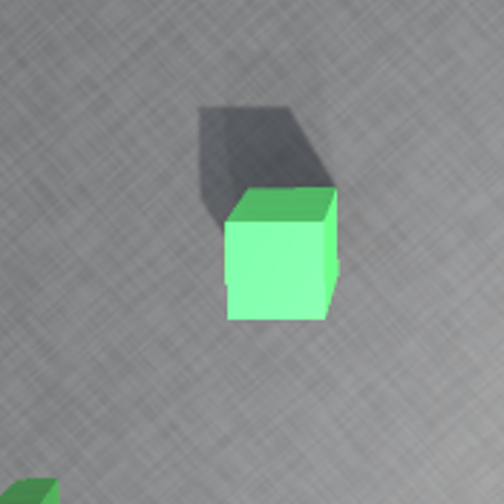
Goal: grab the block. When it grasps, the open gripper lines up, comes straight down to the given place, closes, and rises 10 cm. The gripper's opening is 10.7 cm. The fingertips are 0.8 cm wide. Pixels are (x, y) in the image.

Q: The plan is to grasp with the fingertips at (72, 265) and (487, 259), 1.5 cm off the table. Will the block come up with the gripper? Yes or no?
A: Yes
